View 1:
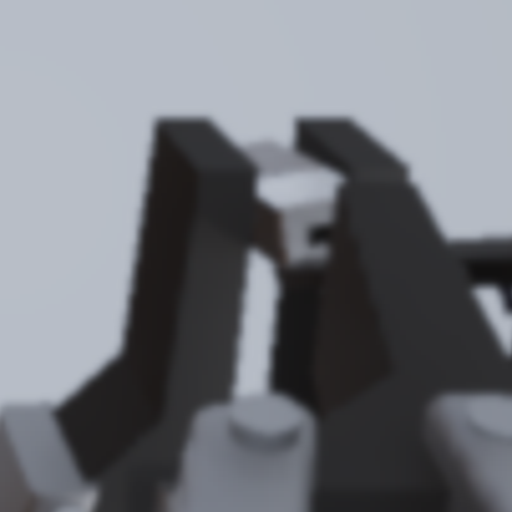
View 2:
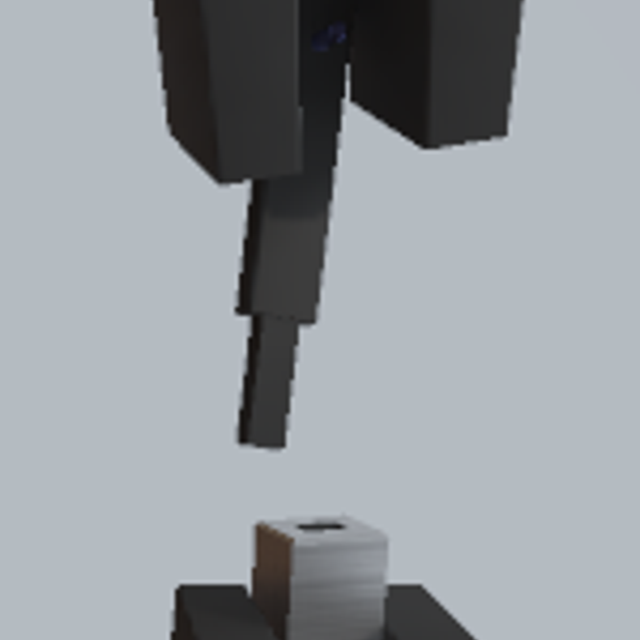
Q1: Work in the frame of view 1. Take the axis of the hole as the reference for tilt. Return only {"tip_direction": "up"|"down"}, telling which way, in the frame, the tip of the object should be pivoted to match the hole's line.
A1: {"tip_direction": "up"}

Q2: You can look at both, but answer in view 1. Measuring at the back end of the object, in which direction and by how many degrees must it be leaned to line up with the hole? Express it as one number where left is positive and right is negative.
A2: +9°

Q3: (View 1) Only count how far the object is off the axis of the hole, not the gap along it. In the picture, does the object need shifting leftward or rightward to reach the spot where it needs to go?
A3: It needs shifting rightward.

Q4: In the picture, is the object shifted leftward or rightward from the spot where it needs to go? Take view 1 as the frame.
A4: It's shifted leftward.

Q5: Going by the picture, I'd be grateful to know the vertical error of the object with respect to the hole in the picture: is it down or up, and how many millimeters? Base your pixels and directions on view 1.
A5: Down, 2 mm

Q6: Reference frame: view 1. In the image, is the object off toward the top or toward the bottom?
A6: Bottom

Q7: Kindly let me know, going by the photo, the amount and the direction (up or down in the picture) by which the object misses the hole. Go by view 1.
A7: Down, 2 mm
